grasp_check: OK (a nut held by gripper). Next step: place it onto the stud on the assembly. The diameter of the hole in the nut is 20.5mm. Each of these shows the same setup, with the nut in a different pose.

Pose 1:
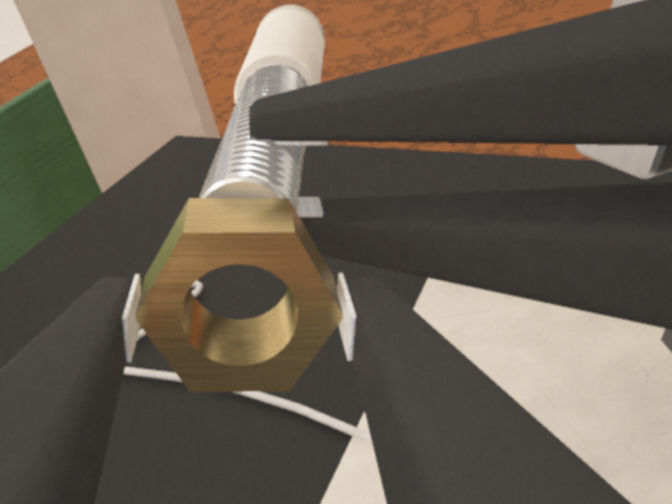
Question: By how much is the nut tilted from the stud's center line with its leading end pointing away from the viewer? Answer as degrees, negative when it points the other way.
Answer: 8

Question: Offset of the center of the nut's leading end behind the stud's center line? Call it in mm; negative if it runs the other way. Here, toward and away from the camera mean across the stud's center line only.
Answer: 9.5

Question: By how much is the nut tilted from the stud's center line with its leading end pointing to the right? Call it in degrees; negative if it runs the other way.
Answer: -6

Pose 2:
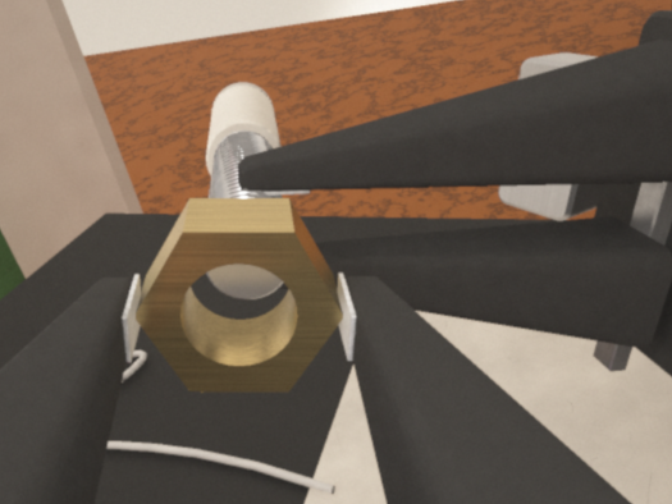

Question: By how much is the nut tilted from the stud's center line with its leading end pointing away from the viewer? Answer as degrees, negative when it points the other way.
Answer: 0

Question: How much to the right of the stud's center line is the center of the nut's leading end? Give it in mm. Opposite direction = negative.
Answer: -1.6

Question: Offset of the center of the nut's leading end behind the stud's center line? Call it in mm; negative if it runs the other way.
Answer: -3.9

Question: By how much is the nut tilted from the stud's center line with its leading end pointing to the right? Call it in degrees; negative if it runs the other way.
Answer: 1
